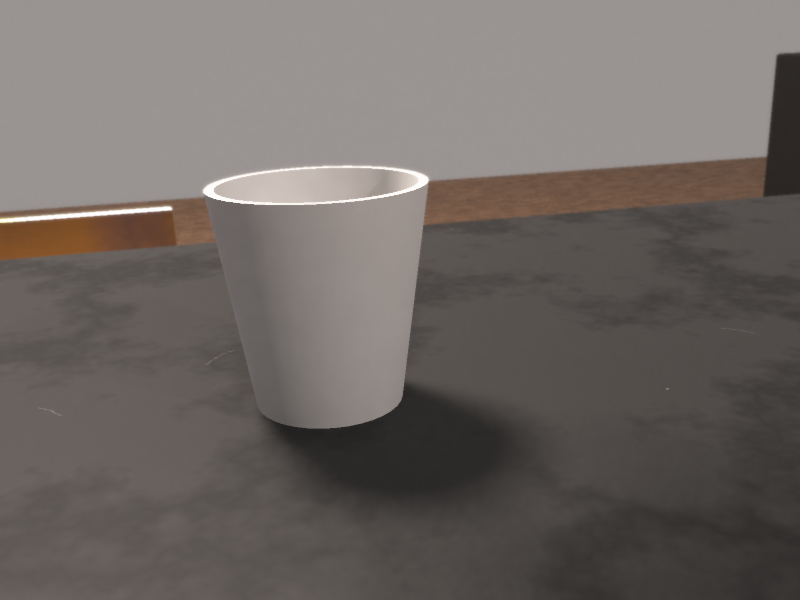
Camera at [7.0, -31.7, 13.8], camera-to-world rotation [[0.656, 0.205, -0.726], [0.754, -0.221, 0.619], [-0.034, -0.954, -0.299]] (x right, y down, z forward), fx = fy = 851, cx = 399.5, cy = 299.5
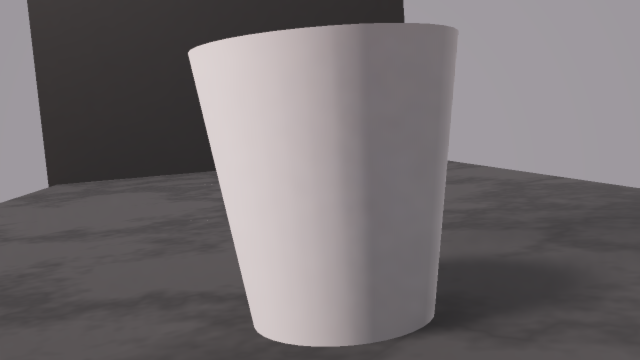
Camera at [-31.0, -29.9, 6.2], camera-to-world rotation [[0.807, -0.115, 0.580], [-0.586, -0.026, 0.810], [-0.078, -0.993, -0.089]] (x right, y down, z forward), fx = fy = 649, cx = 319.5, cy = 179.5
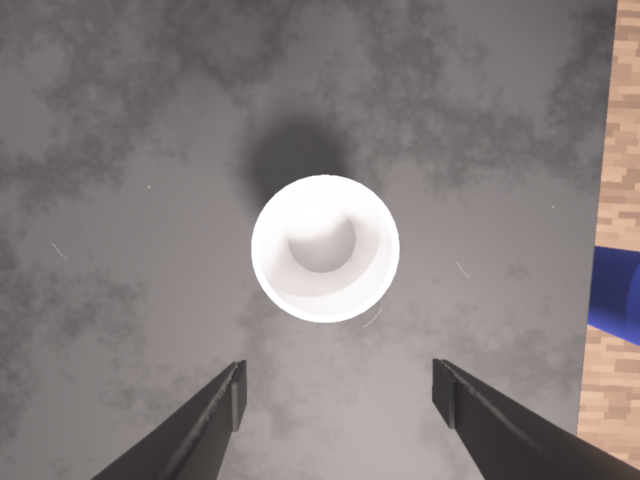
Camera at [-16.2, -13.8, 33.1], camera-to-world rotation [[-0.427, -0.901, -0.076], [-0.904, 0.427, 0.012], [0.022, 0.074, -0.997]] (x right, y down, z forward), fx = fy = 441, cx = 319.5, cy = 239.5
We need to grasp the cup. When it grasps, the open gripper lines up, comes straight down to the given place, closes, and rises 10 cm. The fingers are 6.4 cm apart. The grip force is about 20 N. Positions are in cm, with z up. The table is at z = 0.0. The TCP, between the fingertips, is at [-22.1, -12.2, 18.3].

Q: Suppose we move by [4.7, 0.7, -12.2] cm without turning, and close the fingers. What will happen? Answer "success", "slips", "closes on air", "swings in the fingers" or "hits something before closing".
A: success

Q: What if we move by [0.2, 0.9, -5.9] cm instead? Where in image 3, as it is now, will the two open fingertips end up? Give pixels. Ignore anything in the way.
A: [245, 337] and [378, 336]

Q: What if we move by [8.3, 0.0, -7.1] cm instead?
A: [193, 176] and [324, 176]
